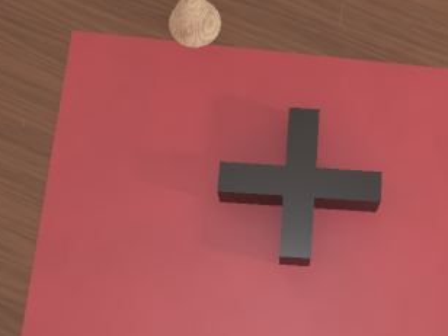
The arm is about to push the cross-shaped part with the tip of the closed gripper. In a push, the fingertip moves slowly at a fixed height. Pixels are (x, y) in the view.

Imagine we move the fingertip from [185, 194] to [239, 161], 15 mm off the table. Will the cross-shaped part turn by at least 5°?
Yes.
